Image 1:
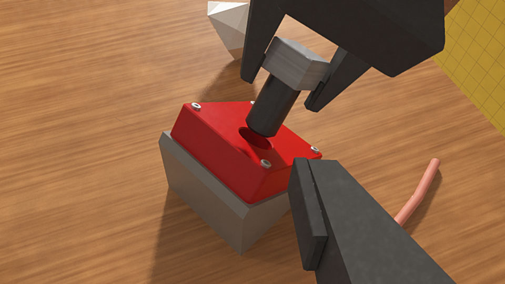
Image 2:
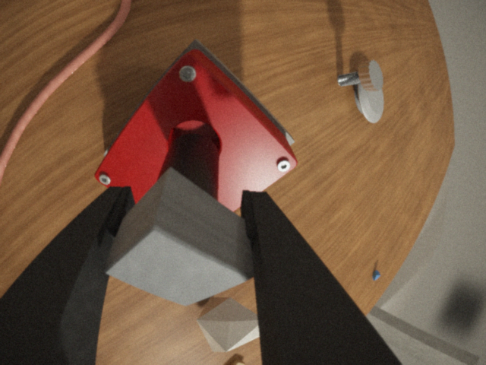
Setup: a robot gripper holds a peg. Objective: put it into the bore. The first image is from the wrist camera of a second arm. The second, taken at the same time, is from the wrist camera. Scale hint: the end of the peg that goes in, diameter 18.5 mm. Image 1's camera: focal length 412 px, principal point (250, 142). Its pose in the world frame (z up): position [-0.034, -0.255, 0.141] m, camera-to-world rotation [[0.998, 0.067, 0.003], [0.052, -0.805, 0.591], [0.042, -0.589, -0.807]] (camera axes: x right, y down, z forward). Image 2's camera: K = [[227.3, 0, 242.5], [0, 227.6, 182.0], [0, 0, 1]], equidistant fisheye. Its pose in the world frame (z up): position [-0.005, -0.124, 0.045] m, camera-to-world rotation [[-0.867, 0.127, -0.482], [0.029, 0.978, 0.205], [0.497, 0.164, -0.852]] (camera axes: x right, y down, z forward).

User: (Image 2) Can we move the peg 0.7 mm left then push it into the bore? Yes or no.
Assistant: Yes. It's already straight, so go ahead.
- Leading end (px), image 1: (258, 129)
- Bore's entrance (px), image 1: (255, 138)
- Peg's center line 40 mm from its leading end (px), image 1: (295, 64)
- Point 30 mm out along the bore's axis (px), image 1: (282, 90)
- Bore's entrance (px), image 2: (193, 146)
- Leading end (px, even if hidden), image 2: (193, 154)
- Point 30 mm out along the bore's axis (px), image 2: (182, 201)
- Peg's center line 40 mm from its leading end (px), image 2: (177, 247)
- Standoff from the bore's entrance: 4.7 mm
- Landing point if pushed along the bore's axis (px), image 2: (195, 147)
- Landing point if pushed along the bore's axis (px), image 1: (254, 137)
